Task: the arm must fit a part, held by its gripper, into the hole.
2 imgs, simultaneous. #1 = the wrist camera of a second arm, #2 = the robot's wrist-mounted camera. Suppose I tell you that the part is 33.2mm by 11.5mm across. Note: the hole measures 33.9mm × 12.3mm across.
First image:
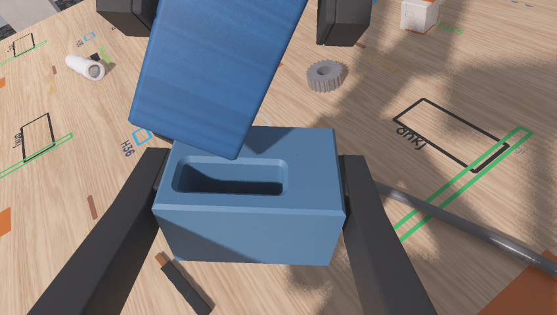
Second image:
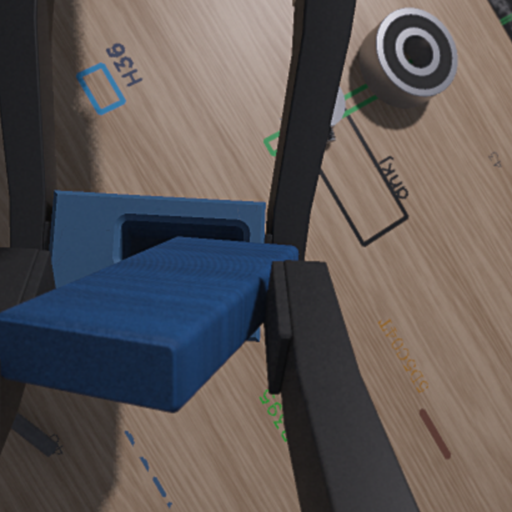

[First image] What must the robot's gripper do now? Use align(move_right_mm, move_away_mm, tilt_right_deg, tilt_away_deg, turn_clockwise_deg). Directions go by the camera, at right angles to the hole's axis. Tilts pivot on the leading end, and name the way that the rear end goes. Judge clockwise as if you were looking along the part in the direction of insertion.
align(11.6, -9.3, -28, -14, -1)

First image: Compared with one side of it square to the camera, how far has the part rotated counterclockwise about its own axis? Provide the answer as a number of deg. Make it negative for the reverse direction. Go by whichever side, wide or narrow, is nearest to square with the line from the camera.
-2.4

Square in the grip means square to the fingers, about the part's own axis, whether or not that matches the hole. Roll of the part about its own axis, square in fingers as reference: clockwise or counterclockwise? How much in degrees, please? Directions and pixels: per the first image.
Counterclockwise, 2.7°
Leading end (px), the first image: [186, 136]
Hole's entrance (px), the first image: [231, 174]
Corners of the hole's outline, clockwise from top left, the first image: [183, 158], [283, 162], [283, 192], [174, 188]
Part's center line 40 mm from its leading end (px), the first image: [232, 7]
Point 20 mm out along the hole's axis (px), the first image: [226, 130]
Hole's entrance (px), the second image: [181, 244]
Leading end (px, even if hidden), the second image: [234, 262]
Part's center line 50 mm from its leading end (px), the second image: [142, 321]
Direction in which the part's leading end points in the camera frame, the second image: [0.41, -0.21, 0.89]
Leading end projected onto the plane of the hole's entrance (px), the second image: [230, 267]
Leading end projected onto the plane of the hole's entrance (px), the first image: [192, 160]
